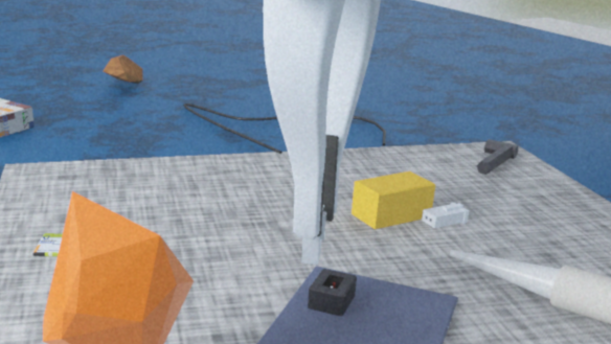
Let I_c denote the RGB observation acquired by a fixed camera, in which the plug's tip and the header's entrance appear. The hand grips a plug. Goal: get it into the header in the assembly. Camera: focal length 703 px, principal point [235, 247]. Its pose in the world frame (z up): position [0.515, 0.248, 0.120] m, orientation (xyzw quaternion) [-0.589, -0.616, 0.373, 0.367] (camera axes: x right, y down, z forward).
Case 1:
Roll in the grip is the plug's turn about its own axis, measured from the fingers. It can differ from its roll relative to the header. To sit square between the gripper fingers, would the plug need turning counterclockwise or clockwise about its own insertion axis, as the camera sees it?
Clockwise
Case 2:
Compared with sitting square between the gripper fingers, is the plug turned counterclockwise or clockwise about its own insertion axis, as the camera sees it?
Counterclockwise
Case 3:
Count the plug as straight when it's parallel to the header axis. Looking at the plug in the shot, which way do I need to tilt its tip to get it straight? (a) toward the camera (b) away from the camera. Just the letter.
a
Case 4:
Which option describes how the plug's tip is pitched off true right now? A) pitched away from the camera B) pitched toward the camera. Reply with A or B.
A
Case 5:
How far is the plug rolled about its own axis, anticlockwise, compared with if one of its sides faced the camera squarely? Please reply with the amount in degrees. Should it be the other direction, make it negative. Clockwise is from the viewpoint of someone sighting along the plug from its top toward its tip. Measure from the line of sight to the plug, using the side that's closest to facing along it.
-7
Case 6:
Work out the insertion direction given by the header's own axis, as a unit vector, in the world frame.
[0.00, 0.00, -1.00]
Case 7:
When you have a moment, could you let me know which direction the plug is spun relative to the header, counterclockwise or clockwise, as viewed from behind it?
Counterclockwise
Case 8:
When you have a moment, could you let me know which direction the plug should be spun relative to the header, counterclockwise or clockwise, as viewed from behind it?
Clockwise
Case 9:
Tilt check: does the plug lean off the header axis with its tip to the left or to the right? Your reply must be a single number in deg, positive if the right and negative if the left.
1
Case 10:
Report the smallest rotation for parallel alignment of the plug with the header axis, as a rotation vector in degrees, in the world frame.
[-2, -9, 0]
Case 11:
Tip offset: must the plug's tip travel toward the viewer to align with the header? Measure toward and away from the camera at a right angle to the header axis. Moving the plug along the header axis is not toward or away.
no
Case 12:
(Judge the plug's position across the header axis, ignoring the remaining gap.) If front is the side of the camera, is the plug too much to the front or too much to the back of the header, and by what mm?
Too much to the front, 4.1 mm.
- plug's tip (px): [311, 257]
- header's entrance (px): [333, 281]
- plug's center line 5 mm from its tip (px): [312, 245]
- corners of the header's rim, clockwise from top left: [329, 274], [344, 277], [337, 289], [321, 285]
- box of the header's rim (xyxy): [321, 274, 344, 289]
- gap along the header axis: 11.4 mm
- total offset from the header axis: 9.3 mm
